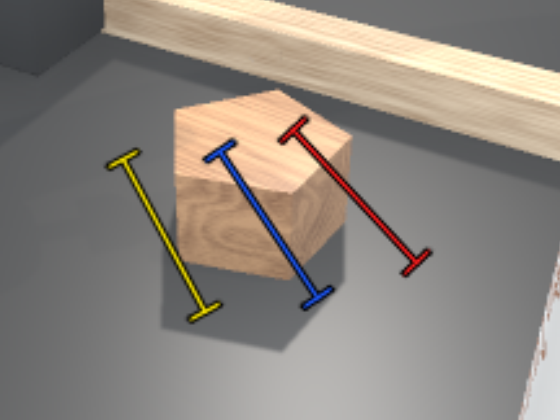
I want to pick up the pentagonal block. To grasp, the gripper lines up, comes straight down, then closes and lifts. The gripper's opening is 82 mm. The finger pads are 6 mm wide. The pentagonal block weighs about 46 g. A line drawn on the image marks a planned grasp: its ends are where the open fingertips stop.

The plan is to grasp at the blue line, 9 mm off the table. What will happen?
It's held firmly, and lifts cleanly.
